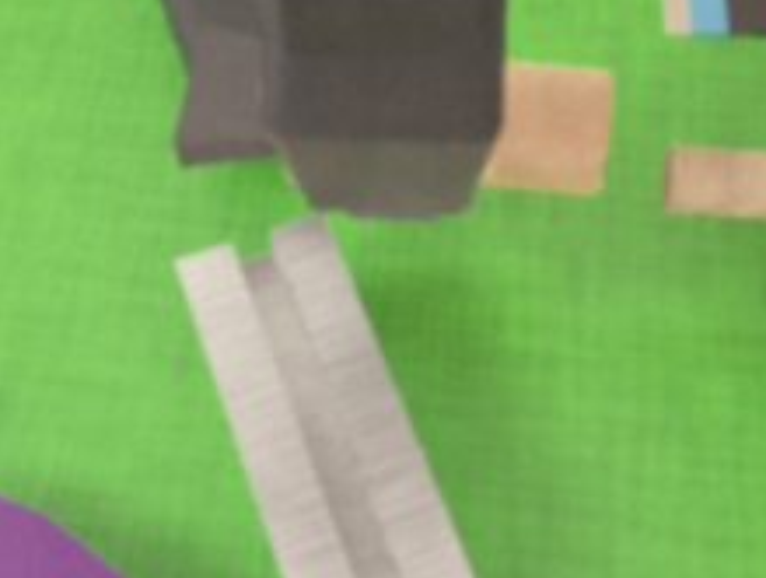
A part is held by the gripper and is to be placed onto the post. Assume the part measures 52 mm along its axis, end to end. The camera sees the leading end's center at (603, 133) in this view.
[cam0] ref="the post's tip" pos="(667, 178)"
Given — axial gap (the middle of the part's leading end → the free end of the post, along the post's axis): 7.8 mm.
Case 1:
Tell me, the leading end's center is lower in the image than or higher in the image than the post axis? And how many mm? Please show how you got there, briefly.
Leading end at (603, 133), post at (667, 178)
Gap along the axis ≈ 7.8 mm
Pushed straight on, it lands at (666, 137)
Its miss has a component of 40.9 px toward the top of the picture
Scale that way ≈ 8.2 px/mm
Offset = 40.9 / 8.2 = 5.0 mm
Answer: 5.0 mm higher

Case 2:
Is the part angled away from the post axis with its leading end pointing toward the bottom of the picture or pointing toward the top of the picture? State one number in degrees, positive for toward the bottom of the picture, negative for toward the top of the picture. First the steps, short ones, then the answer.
Leading end at (603, 133)
50 mm back along its center line: (209, 95)
If it were straight, that would be at (204, 109)
The difference has a component of 14.7 px toward the top of the picture
At about 8.01 px/mm, that's 14.7 / 8.01 = 1.8 mm
Its back end leans asin(1.8 / 50) = 2° that way, so its leading end points toward the bottom of the picture
Answer: +2
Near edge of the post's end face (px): (673, 179)
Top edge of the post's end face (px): (670, 145)
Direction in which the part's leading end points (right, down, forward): [0.99, 0.11, -0.06]
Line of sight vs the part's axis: 85°
